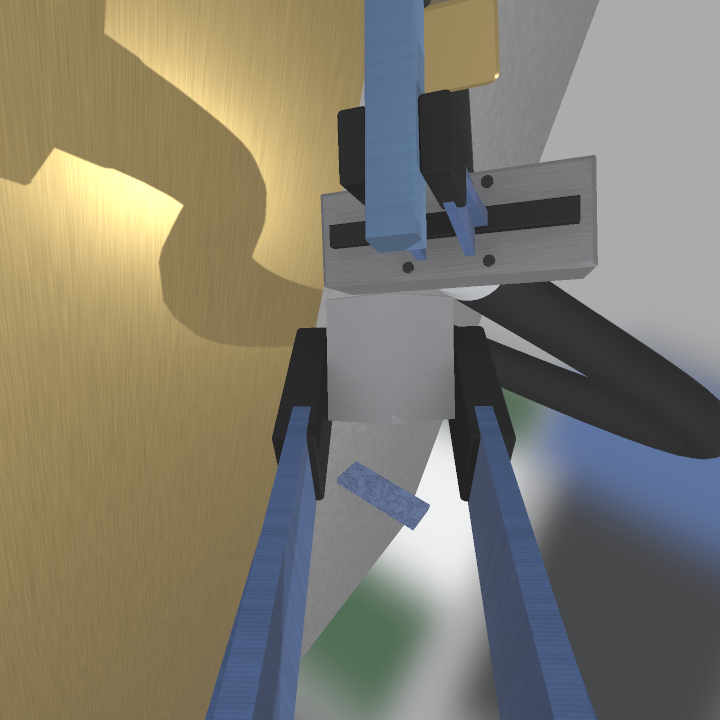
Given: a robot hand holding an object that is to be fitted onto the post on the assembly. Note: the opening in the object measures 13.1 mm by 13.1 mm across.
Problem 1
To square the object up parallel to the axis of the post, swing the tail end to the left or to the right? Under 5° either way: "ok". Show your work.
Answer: Leading end at [388, 302]
20 mm back along its center line: [390, 393]
If it were straight, that would be at [389, 393]
The difference has a component of 1.0 px to the right
At about 4.58 px/mm, that's 1.0 / 4.58 = 0.2 mm
Its tail end leans asin(0.2 / 20) = 1° that way, so its leading end points to the left
Final answer: ok
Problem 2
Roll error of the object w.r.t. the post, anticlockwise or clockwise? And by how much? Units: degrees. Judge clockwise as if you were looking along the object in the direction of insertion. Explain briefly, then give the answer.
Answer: Across its leading end, its midline runs from [330, 303] to [447, 300]
Matched to the post, that would run from [333, 305] to [447, 298]
So it's rolled about 16° clockwise
Final answer: Clockwise, 16°
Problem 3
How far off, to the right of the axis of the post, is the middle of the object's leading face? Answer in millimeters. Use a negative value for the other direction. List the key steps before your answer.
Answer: Leading end at [388, 302], post at [396, 243]
Gap along the axis ≈ 16.6 mm
Pushed straight on, it lands at [387, 228]
Its miss has a component of 8.7 px to the left
Scale that way ≈ 4.29 px/mm
Offset = 8.7 / 4.29 = 2.0 mm
Final answer: -2.0
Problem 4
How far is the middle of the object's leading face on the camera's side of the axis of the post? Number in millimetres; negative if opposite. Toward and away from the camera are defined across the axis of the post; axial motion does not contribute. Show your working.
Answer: Leading end at [388, 302], post at [396, 243]
Gap along the axis ≈ 16.6 mm
Pushed straight on, it lands at [387, 228]
Its miss has a component of 15.5 px nearer to the camera
Scale that way ≈ 1.39 px/mm
Offset = 15.5 / 1.39 = 11.2 mm
Final answer: 11.2
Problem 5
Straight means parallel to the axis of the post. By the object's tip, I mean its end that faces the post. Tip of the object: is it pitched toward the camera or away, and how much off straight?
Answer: Toward, 3°
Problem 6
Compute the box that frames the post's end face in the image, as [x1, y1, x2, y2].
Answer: [364, 232, 427, 253]
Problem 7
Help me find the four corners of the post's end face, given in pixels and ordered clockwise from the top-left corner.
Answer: [364, 238], [417, 232], [427, 248], [379, 253]
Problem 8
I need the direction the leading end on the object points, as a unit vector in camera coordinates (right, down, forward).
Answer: [-0.02, -1.00, 0.01]
